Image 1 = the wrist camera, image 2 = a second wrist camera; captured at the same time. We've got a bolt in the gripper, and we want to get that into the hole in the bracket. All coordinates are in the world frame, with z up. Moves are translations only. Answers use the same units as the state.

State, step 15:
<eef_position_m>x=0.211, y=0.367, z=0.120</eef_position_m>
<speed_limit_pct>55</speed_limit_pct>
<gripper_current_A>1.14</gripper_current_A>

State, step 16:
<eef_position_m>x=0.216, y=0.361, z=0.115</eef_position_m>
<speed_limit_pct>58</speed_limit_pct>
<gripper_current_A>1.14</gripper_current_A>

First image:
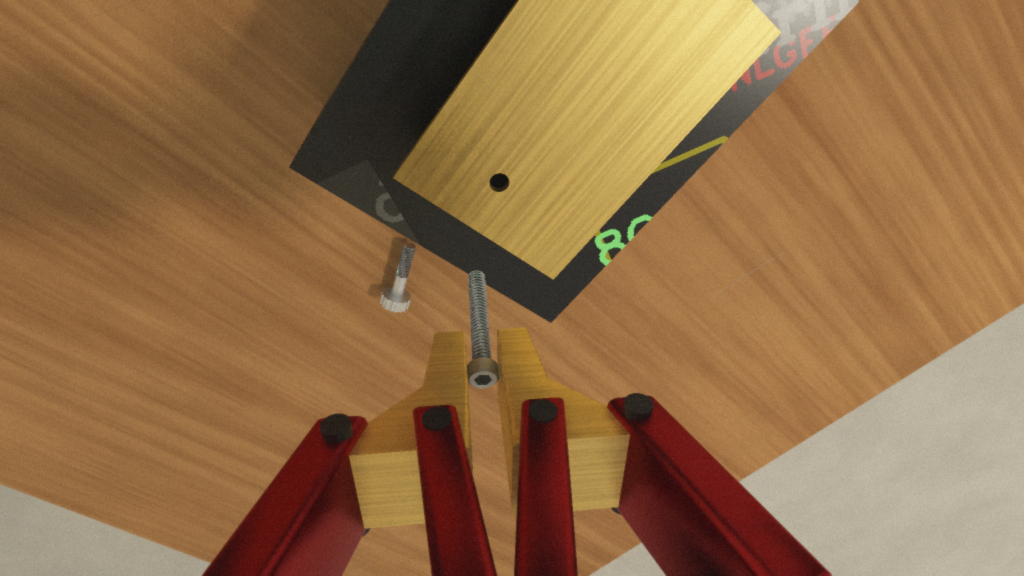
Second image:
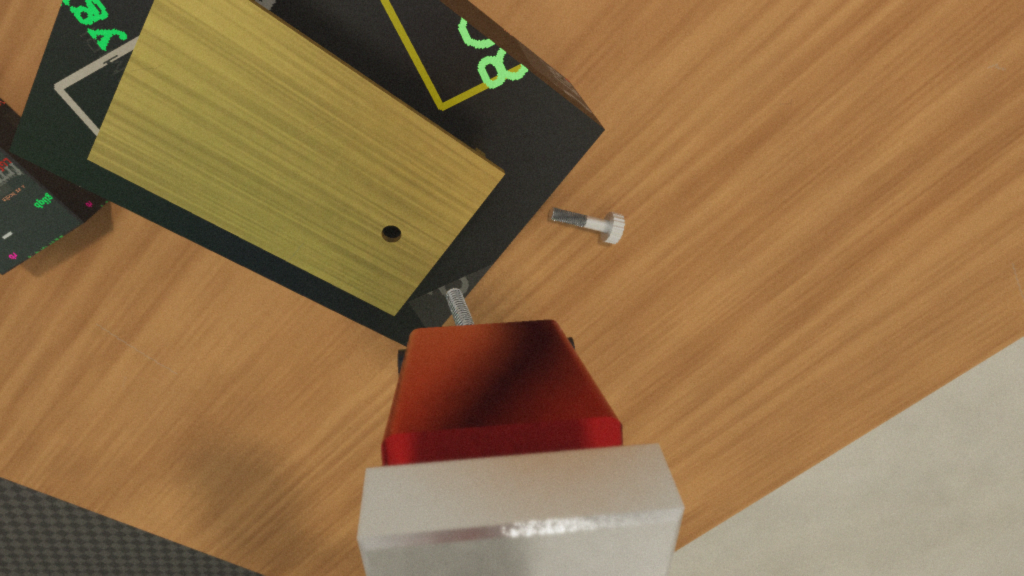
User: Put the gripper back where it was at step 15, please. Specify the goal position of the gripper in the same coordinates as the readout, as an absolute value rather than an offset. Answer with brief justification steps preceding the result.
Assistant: Now at x=0.216, y=0.361, z=0.115
Move by x=-0.005, y=0.006, z=0.005
x: 0.216 - 0.005 = 0.211
y: 0.361 + 0.006 = 0.367
z: 0.115 + 0.005 = 0.120
Final answer: x=0.211, y=0.367, z=0.120
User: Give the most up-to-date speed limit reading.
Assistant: 58%
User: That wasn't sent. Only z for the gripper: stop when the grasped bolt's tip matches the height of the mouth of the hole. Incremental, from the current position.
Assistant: x=0.000, y=0.000, z=-0.019
